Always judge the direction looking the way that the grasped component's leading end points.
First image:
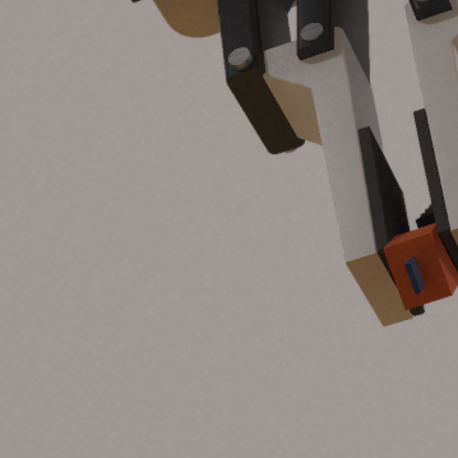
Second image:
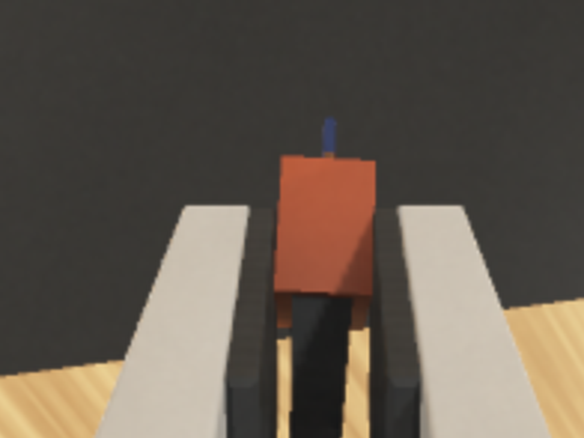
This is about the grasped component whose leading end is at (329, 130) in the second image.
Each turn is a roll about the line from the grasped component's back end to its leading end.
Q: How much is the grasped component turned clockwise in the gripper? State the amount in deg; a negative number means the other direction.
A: 1.9
